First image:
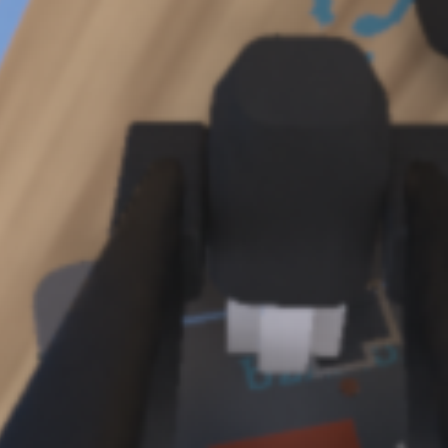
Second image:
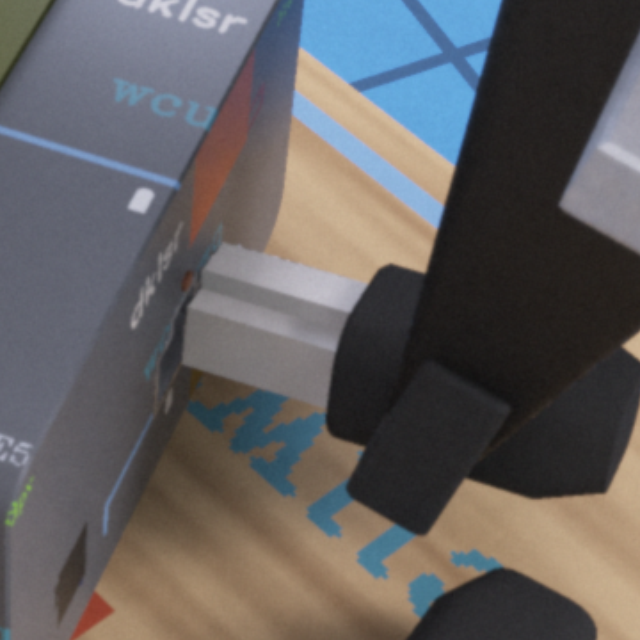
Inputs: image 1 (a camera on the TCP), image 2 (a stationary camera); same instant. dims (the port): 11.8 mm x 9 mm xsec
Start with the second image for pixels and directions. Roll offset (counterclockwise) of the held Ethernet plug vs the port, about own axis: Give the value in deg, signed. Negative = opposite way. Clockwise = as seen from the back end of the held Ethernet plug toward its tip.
-13
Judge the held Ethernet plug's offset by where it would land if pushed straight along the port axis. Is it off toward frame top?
Yes
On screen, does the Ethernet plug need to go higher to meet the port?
No
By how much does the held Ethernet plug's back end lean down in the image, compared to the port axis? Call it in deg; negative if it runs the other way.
-1
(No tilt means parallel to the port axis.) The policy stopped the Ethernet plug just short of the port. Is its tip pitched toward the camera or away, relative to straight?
Its tip is pitched away from the camera.
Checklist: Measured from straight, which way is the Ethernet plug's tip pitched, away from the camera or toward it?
The tip is pitched 4° away from the camera.
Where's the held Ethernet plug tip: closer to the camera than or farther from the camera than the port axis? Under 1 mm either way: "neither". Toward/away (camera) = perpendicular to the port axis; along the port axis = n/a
farther
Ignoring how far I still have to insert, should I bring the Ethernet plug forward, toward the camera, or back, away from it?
I should bring it forward.
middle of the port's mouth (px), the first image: (329, 321)
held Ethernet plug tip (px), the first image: (283, 328)
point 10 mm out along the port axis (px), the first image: (332, 266)
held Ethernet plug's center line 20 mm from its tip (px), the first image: (291, 221)
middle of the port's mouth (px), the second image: (180, 340)
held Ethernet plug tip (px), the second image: (205, 302)
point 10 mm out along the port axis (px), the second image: (281, 372)
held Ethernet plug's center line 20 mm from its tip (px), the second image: (406, 363)
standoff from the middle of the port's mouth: 1 mm
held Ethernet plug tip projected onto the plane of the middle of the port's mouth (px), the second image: (200, 301)
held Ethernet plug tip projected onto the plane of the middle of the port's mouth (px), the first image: (283, 330)
